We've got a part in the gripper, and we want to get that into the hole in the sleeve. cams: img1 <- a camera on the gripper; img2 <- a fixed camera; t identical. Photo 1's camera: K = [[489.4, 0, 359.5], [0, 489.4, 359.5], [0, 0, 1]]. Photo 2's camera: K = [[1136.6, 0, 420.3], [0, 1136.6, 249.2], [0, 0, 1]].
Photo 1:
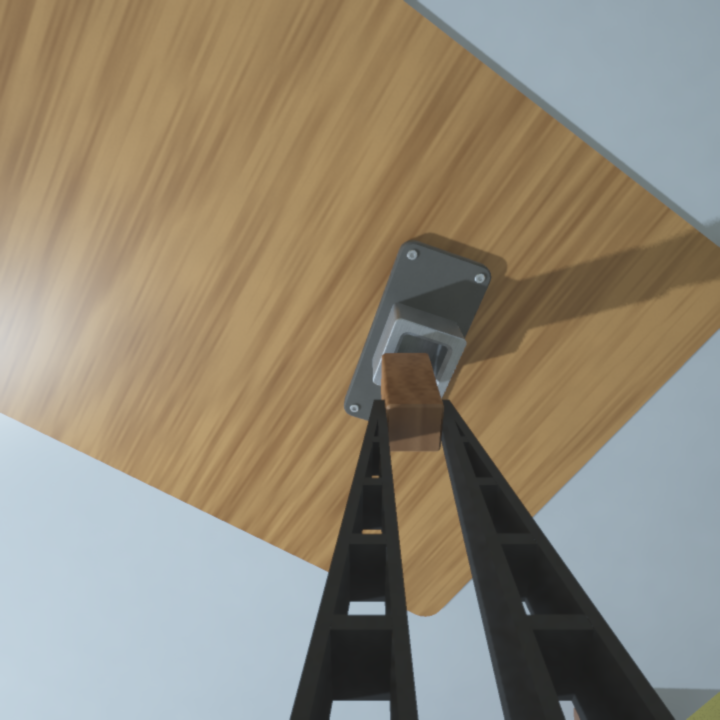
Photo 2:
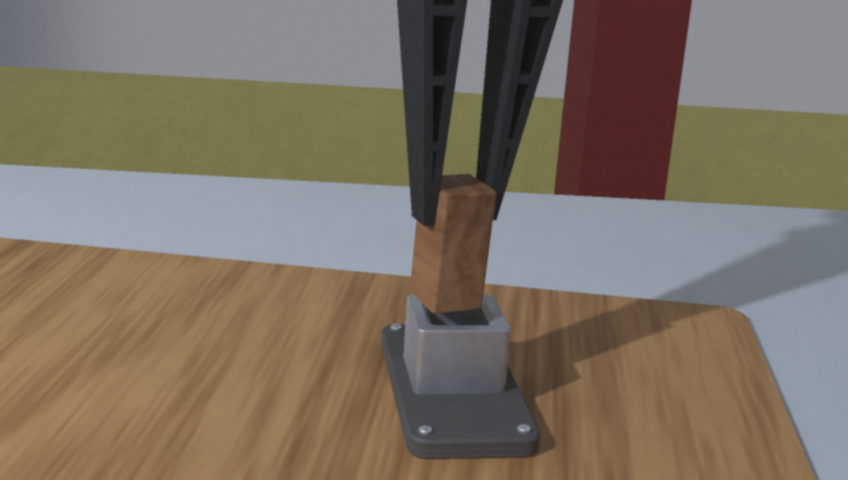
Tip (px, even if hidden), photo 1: [404, 373]
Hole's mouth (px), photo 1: [418, 362]
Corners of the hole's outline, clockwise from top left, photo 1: [405, 334], [449, 349], [432, 389], [388, 375]
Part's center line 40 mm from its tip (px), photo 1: [413, 426]
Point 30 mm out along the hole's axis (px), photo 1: [426, 394]
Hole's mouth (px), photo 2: [457, 312]
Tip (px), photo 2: [445, 300]
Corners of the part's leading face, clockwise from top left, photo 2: [410, 292], [455, 287], [480, 308], [433, 314]
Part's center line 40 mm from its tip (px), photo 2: [457, 188]
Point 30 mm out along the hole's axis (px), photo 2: [464, 229]
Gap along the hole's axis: 6.0 mm
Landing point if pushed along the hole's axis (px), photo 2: [443, 316]
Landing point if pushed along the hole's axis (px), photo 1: [403, 367]
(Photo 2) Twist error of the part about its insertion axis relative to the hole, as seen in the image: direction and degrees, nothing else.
counterclockwise 19°
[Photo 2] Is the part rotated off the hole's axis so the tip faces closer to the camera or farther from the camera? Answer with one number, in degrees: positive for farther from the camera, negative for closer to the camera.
2
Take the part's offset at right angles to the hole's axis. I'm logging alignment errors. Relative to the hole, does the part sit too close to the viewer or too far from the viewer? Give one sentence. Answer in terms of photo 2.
It sits too close to the viewer.
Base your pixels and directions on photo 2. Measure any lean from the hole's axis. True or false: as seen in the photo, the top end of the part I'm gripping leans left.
False
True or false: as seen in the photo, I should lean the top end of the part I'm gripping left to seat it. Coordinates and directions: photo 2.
True
